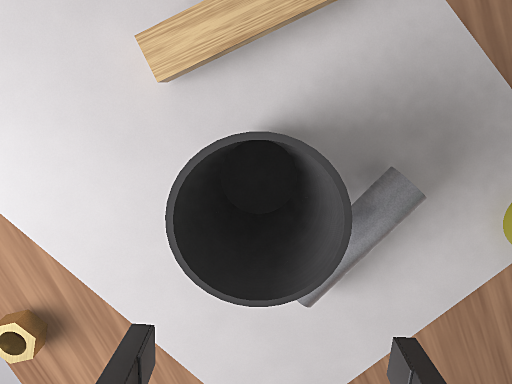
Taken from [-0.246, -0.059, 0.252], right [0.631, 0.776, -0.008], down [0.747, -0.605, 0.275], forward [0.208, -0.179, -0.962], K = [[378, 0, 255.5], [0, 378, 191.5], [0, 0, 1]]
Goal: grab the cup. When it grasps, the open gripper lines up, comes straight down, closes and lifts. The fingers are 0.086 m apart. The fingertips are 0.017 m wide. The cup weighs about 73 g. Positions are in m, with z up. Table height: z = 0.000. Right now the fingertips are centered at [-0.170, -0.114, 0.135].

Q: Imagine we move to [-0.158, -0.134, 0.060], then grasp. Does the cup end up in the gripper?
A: No.

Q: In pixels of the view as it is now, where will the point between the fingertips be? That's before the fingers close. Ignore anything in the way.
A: [253, 294]

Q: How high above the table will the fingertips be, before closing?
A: 0.060 m

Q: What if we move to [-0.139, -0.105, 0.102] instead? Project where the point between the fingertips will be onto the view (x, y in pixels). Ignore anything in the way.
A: [326, 334]

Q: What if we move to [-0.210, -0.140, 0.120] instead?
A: [157, 291]

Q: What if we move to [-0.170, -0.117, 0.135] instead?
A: [265, 355]

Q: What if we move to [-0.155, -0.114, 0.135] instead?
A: [296, 375]

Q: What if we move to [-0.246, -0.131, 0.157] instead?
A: [56, 254]

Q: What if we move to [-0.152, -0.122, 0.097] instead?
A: [279, 330]

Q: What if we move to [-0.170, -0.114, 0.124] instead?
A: [271, 330]
